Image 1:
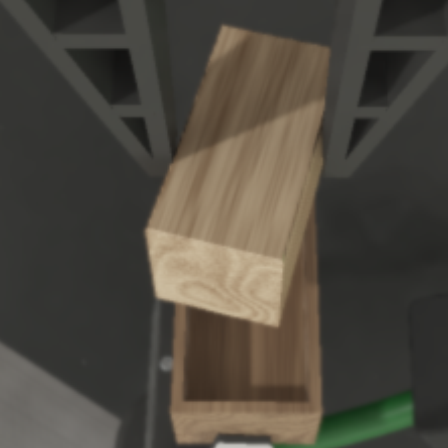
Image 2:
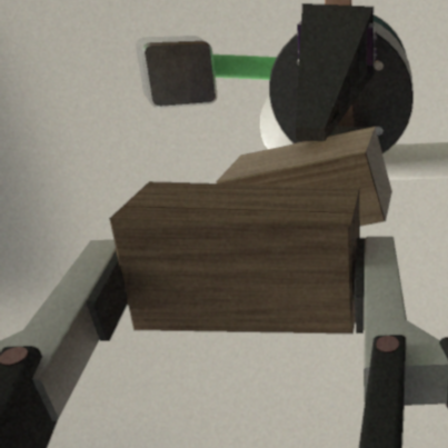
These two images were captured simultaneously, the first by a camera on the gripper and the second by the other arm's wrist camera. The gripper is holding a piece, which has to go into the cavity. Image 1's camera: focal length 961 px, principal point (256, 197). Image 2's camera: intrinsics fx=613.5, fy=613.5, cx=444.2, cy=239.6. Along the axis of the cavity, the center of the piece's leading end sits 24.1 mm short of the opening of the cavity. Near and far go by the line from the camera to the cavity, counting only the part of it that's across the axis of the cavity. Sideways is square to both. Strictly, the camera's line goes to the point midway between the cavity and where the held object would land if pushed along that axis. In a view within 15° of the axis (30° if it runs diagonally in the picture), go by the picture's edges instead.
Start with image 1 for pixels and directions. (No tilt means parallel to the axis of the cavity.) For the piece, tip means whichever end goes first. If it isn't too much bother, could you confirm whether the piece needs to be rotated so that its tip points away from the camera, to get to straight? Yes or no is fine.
Yes
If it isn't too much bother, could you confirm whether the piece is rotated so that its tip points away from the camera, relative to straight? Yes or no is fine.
No
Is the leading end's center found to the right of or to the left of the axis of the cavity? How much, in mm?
0.4 mm right
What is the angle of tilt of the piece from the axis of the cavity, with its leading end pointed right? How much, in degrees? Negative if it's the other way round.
0
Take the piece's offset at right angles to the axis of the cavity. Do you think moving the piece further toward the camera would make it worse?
No
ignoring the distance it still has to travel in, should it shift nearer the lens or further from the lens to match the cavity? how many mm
nearer the lens, 7.5 mm
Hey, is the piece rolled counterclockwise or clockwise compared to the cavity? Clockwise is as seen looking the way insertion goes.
Clockwise
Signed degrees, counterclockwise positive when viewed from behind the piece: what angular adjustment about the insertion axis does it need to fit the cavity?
+15
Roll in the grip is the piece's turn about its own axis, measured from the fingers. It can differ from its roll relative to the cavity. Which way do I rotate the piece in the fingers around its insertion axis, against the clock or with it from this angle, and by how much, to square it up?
Against the clock, 15°
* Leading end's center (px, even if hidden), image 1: (249, 209)
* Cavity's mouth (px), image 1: (246, 290)
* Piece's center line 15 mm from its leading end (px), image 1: (250, 168)
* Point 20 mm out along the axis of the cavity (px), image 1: (247, 250)
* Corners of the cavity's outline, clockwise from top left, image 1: (190, 190), (304, 191), (310, 402), (182, 401)
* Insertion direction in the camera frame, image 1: [-0.01, 0.49, 0.87]
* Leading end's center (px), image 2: (301, 202)
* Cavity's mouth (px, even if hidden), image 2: (260, 237)
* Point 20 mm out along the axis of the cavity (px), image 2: (275, 208)
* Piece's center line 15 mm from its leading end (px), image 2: (311, 184)
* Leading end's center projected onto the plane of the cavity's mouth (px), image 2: (287, 236)
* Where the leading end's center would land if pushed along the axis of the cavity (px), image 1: (249, 260)
